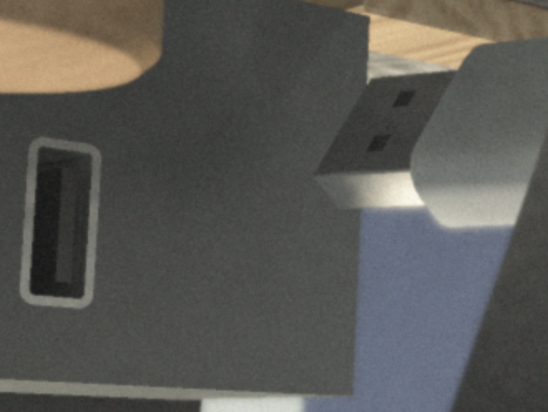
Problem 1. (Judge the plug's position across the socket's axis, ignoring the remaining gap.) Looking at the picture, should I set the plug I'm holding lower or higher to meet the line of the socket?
lower
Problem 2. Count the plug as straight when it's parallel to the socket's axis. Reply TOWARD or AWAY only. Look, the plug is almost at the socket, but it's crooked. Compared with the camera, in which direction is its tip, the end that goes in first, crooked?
TOWARD
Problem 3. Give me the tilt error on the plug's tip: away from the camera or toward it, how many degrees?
Toward the camera, 13°
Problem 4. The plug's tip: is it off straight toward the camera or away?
Toward, by 13°.
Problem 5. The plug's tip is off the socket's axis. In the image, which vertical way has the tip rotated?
Up
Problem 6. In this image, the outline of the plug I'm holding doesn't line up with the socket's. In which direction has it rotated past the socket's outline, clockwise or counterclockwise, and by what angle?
Clockwise, 34°.
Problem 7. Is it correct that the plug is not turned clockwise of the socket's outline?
No
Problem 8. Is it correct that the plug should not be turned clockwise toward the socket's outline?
Yes
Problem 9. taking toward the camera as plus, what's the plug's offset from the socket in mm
-23 mm
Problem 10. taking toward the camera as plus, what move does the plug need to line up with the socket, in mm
+23 mm
